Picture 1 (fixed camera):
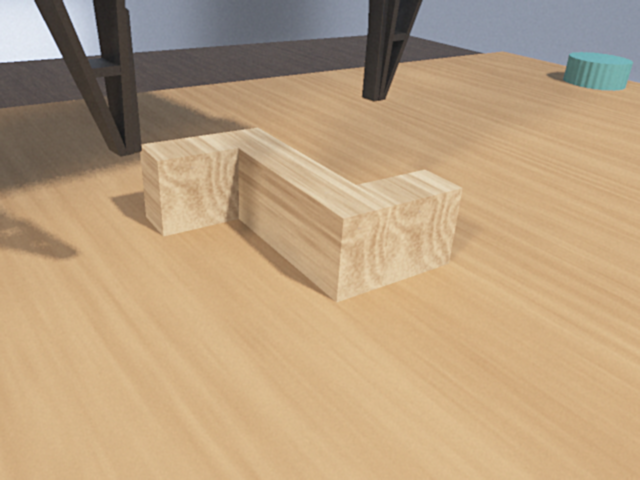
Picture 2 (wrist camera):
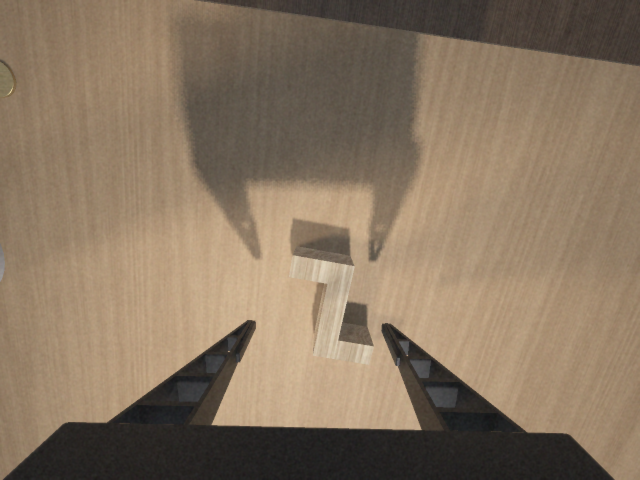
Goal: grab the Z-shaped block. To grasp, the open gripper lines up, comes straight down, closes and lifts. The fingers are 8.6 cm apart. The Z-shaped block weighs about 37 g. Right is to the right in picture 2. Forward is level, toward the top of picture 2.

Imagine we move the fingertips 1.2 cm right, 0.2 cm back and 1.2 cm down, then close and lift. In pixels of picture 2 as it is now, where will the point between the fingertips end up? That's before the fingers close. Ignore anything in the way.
(335, 319)

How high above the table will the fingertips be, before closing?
3.2 cm

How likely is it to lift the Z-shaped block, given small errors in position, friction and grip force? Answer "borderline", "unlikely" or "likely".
unlikely
